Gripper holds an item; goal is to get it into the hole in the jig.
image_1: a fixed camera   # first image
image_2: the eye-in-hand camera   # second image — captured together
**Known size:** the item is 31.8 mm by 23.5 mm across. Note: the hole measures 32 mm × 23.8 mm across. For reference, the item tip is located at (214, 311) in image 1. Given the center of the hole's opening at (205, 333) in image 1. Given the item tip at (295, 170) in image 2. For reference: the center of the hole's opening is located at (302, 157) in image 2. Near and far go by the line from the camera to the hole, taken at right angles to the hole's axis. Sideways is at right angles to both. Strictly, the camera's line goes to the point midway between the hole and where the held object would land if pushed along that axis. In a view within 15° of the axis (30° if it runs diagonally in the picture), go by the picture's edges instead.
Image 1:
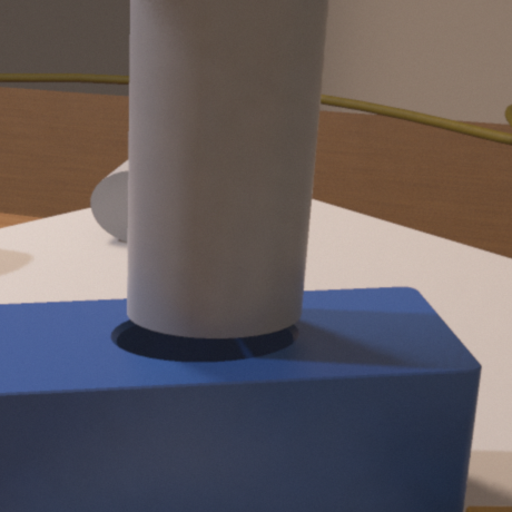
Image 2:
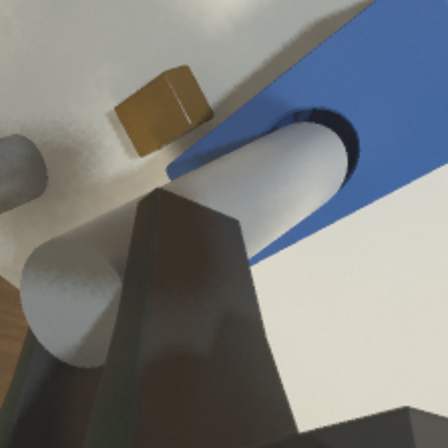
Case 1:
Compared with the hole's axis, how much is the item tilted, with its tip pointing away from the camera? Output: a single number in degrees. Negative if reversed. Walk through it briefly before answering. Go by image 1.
If it were straight, the item would be seen about 69° from end-on
It's seen about 67° from end-on
Its rear end leans 69 - 67 = 2° toward the camera, so its tip points away from the camera
Answer: 2
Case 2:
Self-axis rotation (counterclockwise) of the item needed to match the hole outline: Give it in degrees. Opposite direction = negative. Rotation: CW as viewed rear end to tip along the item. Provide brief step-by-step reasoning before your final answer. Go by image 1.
Across its tip, its midline runs from (127, 313) to (299, 309)
Matched to the hole, that would run from (127, 313) to (300, 309)
So it's rolled about 2° counterclockwise
Answer: -2
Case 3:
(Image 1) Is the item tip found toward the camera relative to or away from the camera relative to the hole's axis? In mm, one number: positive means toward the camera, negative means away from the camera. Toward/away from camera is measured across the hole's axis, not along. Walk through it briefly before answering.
Image 1: tip at (214, 311), hole at (205, 333)
Image 2: tip at (295, 170), hole at (302, 157)
Let g be the gap along the axis, d the offset away from image 1's camera, and s the offset to the right in image 1
s ≈ 1.6 mm
In image 1 it looks 4.0 mm out along the axis: 0.92 g + 0.38 d = 4.0
In image 2 it looks 1.8 mm across the axis (down is positive): 0.99 d - 0.15 s = 1.8
Solving: g = 3.5 mm, d = 2.1 mm
Answer: -2.1
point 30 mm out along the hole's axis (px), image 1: (206, 168)
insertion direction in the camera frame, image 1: [0.01, 0.89, 0.45]
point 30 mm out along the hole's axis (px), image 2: (247, 193)
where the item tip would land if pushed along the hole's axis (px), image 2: (301, 166)
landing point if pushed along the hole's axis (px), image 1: (214, 329)
